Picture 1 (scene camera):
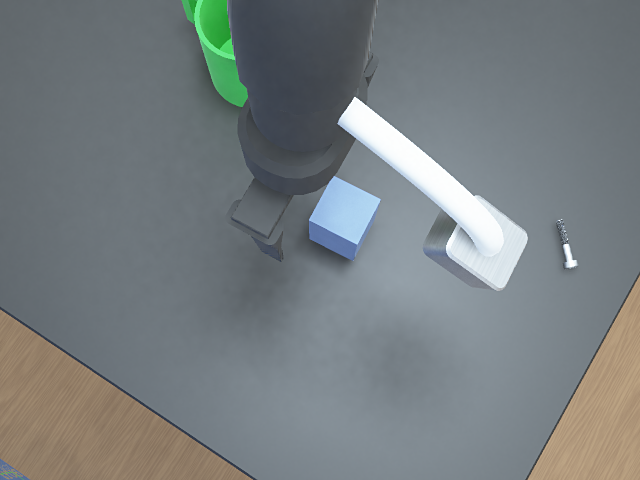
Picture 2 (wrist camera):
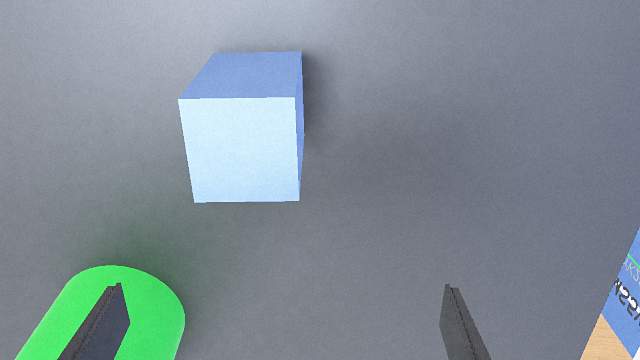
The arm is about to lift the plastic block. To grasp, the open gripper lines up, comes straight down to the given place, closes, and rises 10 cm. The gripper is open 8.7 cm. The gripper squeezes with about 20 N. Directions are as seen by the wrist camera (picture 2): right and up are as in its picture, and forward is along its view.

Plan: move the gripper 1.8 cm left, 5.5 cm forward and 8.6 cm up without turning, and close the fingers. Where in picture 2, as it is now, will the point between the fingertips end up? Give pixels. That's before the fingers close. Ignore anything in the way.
[248, 46]

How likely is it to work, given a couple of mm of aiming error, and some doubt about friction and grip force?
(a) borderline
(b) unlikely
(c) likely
b
